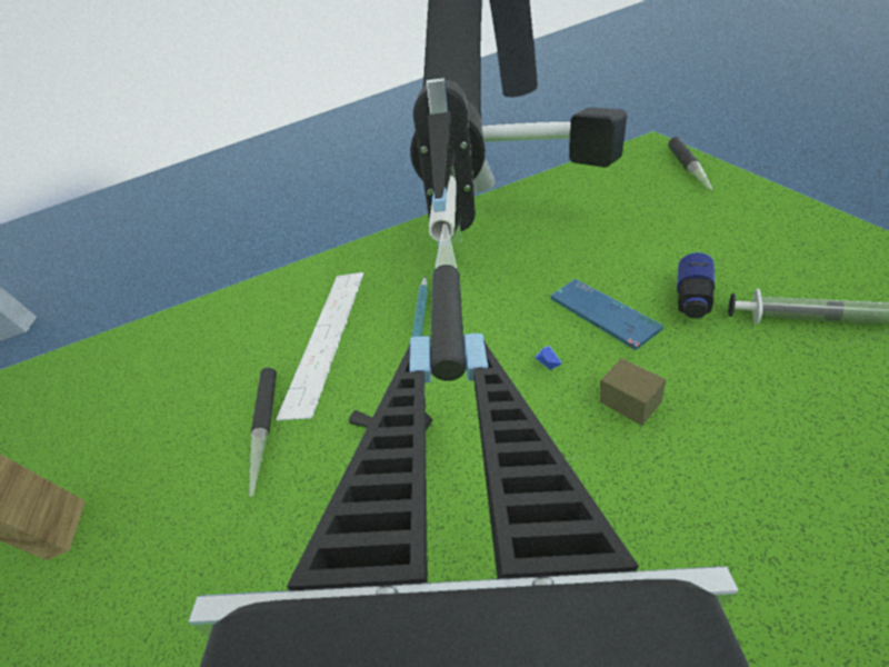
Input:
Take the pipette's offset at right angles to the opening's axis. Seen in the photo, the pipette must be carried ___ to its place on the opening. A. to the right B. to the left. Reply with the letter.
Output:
B
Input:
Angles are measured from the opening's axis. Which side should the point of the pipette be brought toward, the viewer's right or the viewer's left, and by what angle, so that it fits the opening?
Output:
The viewer's right, 2.4°
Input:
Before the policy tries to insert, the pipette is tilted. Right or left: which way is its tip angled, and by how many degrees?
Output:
Left, 2.4 degrees
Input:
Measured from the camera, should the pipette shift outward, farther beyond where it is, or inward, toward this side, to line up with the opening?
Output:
Outward
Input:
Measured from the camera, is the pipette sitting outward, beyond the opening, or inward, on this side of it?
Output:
Inward
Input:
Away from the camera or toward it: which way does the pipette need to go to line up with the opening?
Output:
away
